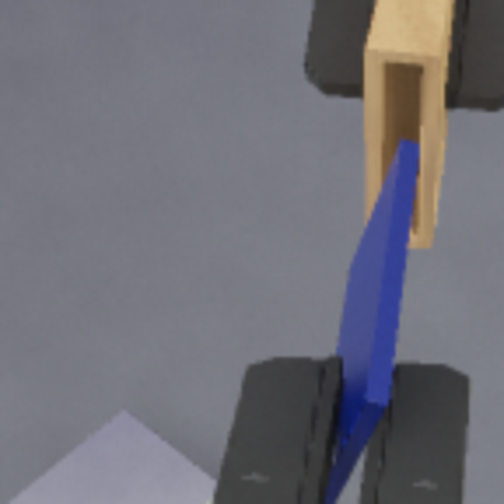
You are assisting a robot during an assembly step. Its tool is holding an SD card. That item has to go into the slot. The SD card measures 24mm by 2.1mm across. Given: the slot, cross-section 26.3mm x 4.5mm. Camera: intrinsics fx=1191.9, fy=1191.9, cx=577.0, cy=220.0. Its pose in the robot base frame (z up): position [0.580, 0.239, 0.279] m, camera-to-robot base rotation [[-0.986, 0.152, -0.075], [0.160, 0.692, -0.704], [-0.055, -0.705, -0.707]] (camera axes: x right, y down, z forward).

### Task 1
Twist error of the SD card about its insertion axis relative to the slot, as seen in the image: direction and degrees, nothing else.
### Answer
clockwise 15°

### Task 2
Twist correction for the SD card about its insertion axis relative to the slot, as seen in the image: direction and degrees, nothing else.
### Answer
counterclockwise 15°

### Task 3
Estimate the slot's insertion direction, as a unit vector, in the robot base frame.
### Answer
[-0.17, -0.99, -0.03]

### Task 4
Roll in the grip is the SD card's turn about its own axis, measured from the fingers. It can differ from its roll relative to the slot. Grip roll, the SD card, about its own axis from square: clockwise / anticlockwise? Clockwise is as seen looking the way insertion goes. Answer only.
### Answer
Clockwise

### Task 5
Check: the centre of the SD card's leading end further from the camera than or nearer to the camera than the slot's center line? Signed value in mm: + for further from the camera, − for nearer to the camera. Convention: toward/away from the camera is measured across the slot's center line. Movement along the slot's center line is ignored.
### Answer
+0.2

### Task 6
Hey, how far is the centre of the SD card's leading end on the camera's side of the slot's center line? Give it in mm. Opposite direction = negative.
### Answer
-0.2

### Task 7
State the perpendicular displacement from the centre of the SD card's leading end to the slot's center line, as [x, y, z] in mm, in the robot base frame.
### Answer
[-0.9, 0.2, 0.0]

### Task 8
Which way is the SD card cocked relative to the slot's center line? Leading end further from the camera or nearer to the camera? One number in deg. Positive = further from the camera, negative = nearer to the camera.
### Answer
-7

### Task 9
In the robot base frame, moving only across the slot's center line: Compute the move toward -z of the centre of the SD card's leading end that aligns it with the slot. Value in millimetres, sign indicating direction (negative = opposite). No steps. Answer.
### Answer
0.0

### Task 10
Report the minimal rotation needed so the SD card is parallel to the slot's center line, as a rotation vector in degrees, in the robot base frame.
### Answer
[7, -1, 0]
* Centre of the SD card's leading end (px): (383, 208)
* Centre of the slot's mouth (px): (400, 156)
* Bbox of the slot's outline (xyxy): [381, 64, 422, 237]
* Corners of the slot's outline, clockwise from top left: (382, 64), (422, 68), (416, 237), (381, 234)
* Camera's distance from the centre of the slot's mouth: 14.3 cm
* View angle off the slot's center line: 41 degrees

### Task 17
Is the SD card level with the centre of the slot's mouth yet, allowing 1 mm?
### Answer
No
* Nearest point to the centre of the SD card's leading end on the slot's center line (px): (391, 208)
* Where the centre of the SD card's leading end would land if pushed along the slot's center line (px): (392, 156)
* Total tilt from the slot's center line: 7 degrees
